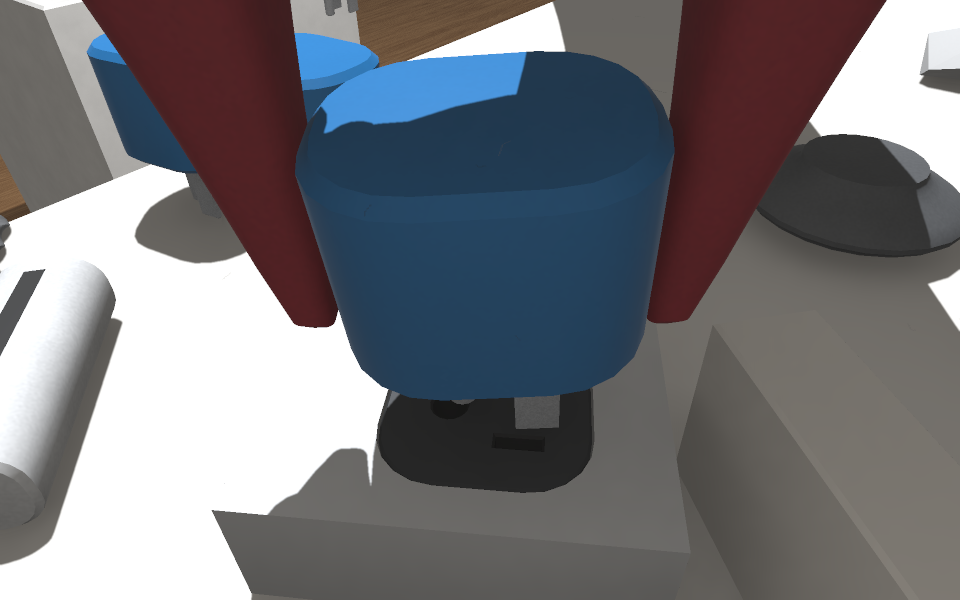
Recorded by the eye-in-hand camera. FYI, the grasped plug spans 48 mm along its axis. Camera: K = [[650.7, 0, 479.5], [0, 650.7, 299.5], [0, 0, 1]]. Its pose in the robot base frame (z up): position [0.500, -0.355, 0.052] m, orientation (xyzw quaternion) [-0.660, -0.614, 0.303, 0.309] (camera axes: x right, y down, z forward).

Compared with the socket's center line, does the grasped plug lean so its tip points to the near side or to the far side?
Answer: Far side

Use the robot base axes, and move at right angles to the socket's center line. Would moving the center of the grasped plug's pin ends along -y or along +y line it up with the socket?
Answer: -y

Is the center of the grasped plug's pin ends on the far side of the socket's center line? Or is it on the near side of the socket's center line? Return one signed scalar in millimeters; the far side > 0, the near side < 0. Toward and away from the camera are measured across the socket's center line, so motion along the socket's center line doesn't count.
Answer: +2.3

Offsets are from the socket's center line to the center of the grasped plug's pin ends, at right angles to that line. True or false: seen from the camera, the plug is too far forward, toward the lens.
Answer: False

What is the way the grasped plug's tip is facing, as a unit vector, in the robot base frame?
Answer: [-0.11, 0.05, -0.99]

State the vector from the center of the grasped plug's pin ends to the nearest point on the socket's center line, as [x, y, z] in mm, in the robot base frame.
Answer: [2.1, -2.3, 0.0]

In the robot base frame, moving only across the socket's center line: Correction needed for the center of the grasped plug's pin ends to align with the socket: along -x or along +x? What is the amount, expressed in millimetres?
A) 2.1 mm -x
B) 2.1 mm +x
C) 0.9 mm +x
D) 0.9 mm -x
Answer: B

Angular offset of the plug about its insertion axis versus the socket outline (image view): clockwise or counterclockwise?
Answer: counterclockwise
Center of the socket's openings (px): [487, 406]
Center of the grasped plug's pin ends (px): [501, 392]
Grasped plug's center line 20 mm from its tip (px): [494, 301]
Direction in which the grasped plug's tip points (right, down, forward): [0.07, 0.70, 0.71]
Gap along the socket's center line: 0.8 mm
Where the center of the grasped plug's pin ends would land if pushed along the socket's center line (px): [501, 395]
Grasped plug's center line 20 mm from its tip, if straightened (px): [501, 290]
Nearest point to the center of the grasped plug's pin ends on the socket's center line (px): [487, 403]
